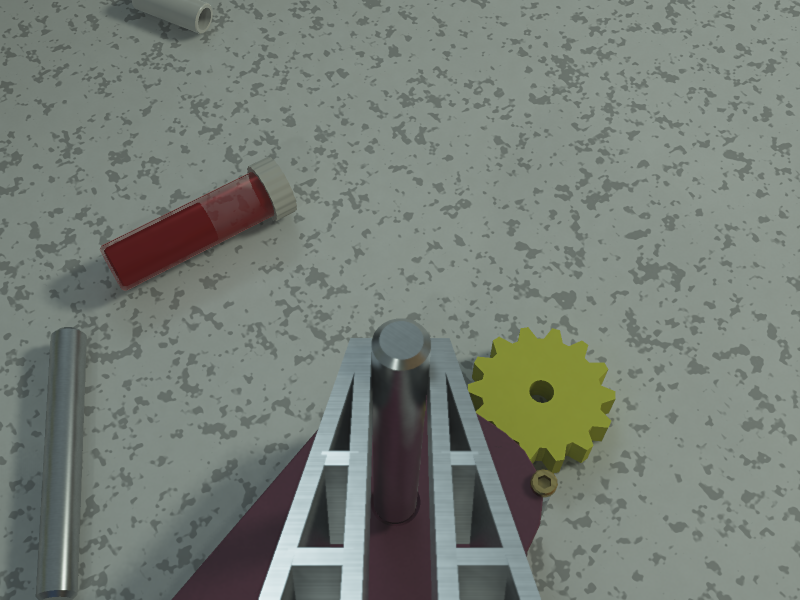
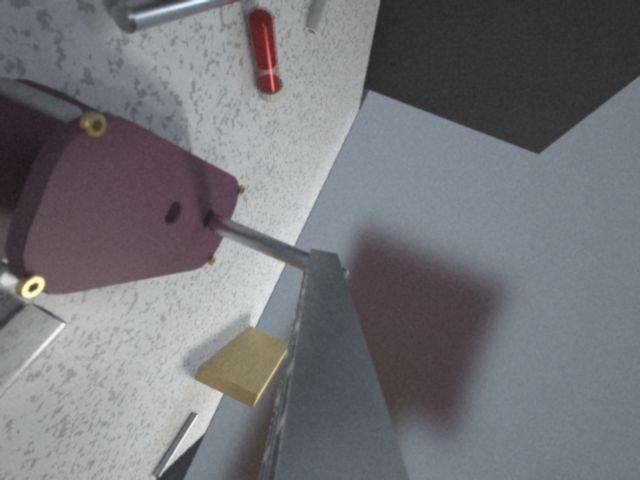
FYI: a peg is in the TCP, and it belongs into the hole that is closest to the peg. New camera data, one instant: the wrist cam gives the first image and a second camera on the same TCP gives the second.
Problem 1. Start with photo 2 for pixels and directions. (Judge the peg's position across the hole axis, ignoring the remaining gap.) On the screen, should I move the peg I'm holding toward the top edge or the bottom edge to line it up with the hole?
top
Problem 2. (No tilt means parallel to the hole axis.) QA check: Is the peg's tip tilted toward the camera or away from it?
The tip is tilted 2° toward the camera.
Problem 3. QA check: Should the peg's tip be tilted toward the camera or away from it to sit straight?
The tip should be tilted 2° away from the camera.
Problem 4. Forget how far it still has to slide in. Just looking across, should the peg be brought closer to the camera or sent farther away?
farther away
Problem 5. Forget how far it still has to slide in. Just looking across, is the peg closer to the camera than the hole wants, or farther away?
closer
